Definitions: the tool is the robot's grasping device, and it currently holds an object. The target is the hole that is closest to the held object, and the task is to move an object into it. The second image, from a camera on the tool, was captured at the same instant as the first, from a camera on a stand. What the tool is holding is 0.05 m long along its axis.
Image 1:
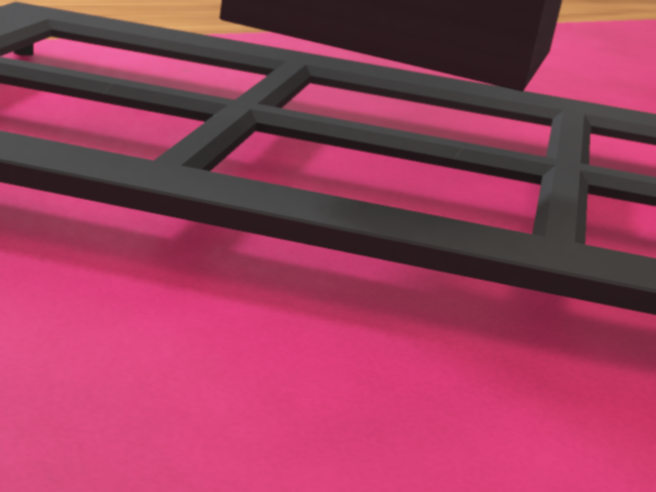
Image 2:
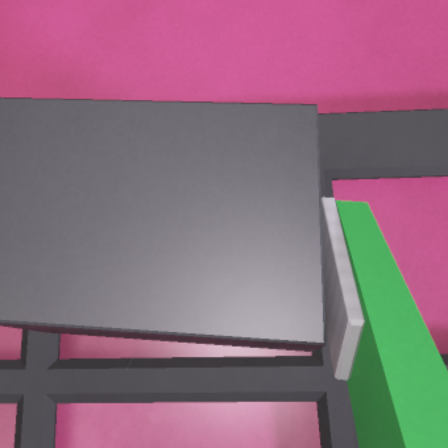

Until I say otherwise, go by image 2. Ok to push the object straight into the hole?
Not yet. Swing the object's rear end 2 deg right, pivoting on its bottom. Roll it 4 deg counterclockwise, as seen from its rear end. Then slide it straight in.
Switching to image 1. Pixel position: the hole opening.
(380, 165)
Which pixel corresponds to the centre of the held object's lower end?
(391, 37)
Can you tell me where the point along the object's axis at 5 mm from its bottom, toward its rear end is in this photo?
(396, 8)
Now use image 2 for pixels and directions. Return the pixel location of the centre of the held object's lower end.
(179, 253)
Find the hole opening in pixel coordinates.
(180, 265)
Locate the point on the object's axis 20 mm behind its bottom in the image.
(166, 238)
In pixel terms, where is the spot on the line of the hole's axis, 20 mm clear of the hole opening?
(173, 255)
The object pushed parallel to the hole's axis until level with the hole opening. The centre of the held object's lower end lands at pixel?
(187, 264)
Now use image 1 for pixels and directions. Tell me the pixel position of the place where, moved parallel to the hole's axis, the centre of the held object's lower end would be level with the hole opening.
(372, 163)
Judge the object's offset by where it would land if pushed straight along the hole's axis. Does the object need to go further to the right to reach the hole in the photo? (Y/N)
Y
